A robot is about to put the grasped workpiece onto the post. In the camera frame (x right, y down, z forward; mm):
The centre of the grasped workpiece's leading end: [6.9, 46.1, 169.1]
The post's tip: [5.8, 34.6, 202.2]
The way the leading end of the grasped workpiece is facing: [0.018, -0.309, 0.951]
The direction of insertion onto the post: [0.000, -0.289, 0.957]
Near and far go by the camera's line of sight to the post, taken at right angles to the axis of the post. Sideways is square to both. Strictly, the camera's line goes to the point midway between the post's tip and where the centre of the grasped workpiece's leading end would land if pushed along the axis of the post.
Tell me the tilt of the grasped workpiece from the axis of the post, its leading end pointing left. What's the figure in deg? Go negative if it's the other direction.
-1
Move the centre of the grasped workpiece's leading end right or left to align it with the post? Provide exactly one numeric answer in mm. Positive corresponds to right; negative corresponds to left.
-1
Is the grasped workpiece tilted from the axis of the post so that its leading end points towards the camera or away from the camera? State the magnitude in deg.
Towards, 1 degree
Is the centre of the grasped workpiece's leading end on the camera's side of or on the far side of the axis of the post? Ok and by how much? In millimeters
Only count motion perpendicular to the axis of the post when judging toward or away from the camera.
Far side, 1 mm
